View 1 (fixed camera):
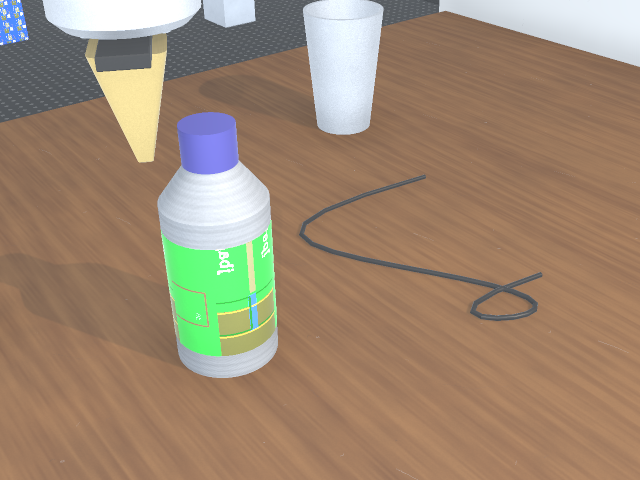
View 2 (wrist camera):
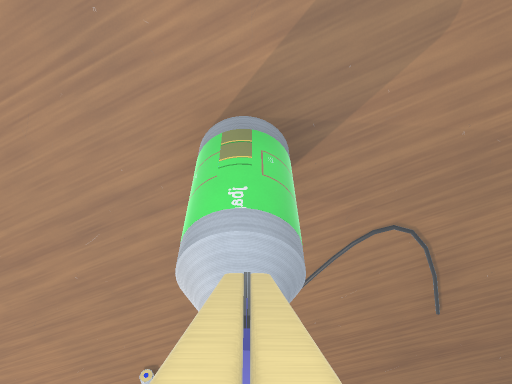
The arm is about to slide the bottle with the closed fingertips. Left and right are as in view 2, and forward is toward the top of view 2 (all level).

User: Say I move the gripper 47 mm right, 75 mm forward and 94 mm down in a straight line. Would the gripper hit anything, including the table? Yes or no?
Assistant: No
